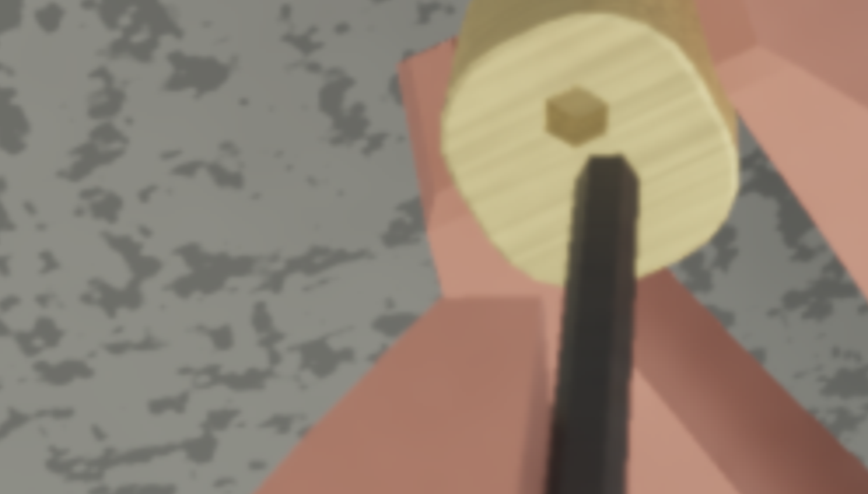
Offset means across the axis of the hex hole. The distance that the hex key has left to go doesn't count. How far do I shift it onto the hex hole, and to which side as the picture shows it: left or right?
2 mm to the left

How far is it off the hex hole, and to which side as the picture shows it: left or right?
2 mm to the right

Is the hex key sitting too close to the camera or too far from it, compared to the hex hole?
Too close

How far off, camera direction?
1 mm too close to the camera.

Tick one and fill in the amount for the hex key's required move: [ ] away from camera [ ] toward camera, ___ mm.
Away from camera, 1 mm
